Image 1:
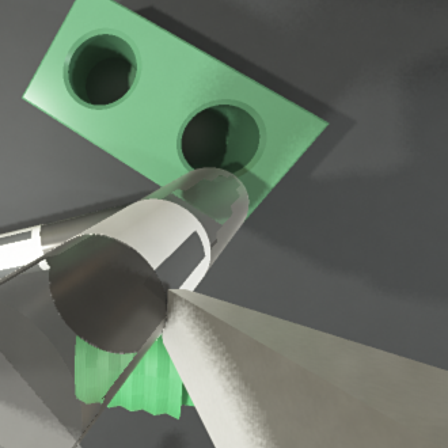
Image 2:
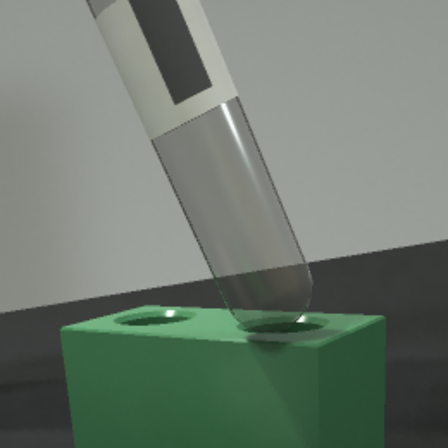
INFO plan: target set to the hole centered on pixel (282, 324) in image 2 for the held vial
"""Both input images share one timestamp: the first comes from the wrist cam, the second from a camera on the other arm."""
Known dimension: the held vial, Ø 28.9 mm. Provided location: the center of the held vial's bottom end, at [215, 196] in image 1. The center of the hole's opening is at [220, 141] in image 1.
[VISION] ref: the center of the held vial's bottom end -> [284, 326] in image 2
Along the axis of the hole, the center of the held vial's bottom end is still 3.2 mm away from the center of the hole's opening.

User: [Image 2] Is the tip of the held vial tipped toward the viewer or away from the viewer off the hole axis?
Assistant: away

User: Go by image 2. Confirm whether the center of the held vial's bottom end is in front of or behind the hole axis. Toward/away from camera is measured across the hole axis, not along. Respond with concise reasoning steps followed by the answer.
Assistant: Tip at [284, 326], hole at [282, 324]
Gap along the axis ≈ 3.2 mm
Pushed straight in, it lands at [285, 336]
Its miss has a component of 12.2 px toward the viewer
Scale that way ≈ 0.54 px/mm
Offset = 12.2 / 0.54 = 22.6 mm
Final answer: in front
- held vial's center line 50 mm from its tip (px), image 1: [177, 229]
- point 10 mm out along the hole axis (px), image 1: [224, 142]
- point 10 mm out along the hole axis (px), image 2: [282, 296]
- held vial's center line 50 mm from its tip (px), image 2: [221, 181]
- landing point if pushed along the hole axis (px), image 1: [214, 195]
